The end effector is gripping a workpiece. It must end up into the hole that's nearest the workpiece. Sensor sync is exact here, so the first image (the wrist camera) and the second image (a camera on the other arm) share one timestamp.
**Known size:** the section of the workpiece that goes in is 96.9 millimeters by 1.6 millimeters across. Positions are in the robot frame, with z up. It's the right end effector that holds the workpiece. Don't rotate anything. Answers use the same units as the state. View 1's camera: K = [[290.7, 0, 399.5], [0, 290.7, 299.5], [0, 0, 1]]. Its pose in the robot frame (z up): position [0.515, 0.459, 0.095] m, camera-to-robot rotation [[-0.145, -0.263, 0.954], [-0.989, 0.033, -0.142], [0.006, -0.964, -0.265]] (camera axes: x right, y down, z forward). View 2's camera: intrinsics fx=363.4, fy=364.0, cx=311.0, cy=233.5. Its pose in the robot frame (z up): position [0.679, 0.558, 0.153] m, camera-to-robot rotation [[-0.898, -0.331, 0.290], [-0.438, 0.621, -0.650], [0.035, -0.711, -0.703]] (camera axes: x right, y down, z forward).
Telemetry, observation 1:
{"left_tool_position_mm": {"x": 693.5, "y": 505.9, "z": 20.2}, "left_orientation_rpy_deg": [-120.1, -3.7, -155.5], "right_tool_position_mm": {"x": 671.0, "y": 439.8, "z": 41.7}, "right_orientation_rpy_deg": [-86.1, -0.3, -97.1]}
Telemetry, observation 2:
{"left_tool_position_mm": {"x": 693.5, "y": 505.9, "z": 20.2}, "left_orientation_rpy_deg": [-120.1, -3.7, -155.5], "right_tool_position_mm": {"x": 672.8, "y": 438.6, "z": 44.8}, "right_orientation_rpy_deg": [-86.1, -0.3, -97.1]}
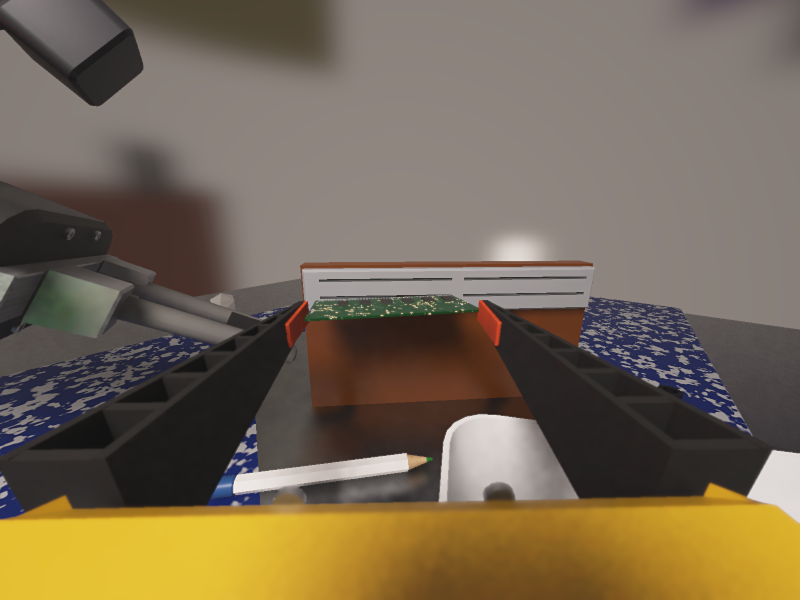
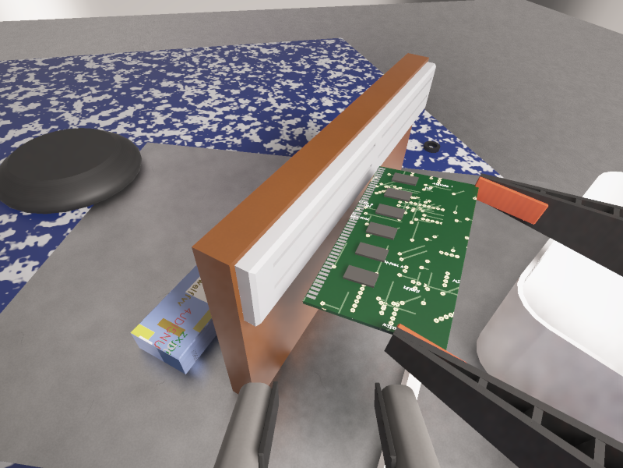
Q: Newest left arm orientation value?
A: [-120.1, -3.7, -155.5]
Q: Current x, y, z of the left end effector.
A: {"x": 693.5, "y": 505.9, "z": 20.2}
